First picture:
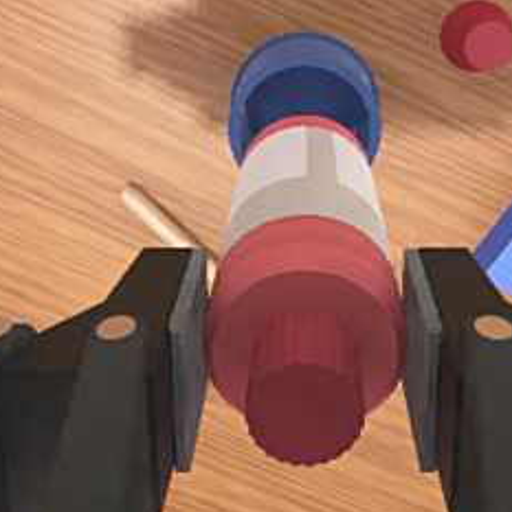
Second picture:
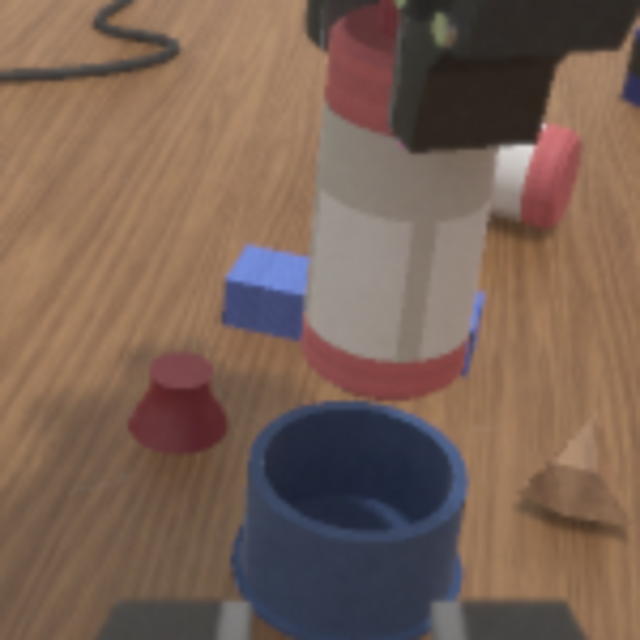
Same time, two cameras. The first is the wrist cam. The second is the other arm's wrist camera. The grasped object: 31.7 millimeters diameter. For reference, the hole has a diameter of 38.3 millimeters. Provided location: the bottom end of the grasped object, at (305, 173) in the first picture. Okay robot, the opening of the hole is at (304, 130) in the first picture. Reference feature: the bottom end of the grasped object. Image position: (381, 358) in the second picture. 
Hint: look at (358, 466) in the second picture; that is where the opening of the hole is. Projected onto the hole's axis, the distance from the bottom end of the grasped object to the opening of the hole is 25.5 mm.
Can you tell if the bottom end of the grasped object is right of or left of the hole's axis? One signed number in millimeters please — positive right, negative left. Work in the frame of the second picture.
2
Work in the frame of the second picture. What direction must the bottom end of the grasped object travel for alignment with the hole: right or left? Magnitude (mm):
2 mm left
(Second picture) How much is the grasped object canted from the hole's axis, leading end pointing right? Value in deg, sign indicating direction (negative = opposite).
0
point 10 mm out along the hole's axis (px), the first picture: (304, 142)
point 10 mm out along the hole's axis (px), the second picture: (363, 425)
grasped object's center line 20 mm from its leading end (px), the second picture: (393, 269)
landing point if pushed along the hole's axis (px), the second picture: (368, 463)
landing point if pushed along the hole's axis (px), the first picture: (305, 137)
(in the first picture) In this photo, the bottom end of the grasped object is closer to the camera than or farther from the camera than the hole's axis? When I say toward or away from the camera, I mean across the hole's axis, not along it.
farther
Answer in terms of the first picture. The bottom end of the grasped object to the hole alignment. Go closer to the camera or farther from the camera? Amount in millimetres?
2 mm closer
